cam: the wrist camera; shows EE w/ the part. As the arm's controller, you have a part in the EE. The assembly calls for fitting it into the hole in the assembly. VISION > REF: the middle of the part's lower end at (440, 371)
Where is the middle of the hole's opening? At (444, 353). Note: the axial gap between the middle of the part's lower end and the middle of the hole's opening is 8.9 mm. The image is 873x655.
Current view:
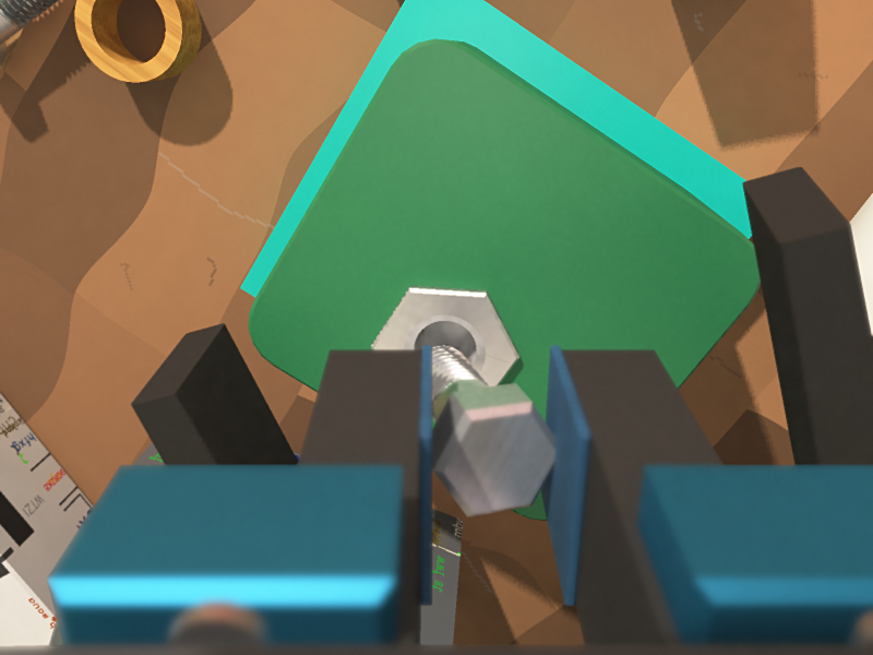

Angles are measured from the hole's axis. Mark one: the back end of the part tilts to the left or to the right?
right

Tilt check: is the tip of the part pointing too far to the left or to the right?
left

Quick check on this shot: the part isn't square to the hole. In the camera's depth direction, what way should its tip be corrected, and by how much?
Toward the camera, 4°

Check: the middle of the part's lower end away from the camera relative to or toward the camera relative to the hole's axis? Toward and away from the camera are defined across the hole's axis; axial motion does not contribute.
Toward

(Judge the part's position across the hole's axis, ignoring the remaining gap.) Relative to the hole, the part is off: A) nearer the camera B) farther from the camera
A

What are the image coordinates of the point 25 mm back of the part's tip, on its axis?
(498, 459)

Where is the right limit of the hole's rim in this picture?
(475, 359)

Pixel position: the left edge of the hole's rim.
(413, 347)

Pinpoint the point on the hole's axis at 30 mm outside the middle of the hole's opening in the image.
(425, 453)

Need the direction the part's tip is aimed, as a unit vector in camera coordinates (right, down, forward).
[-0.24, -0.30, 0.92]

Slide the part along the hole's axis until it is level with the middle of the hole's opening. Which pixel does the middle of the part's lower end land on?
(444, 348)

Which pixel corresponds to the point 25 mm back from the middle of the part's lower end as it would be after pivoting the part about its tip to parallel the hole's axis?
(422, 464)
